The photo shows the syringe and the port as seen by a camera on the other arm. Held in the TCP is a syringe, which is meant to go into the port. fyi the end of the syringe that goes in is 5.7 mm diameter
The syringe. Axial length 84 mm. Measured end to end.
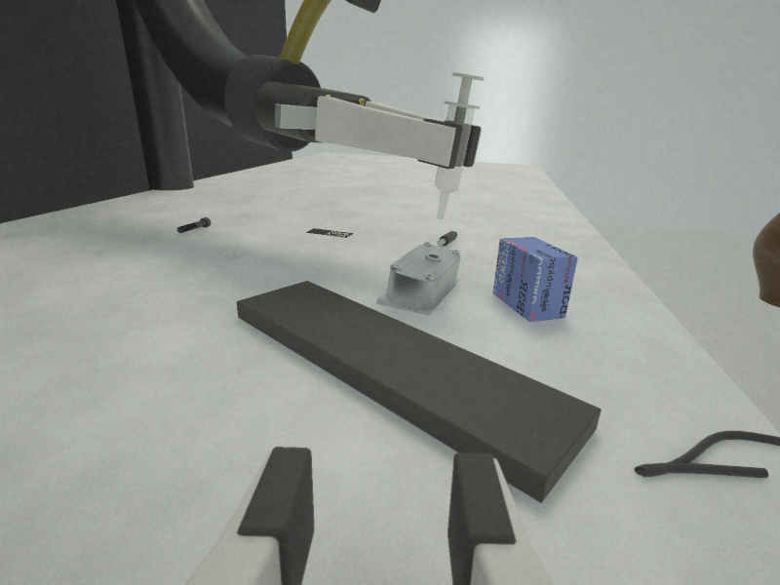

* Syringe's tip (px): (440, 218)
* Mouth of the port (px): (433, 256)
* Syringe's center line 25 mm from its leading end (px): (447, 179)
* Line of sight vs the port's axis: 71°
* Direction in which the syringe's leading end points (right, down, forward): [-0.15, 0.90, 0.41]
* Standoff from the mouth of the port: 26 mm
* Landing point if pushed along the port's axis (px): (432, 256)
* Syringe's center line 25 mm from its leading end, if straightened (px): (447, 179)
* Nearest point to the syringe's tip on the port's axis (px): (440, 218)
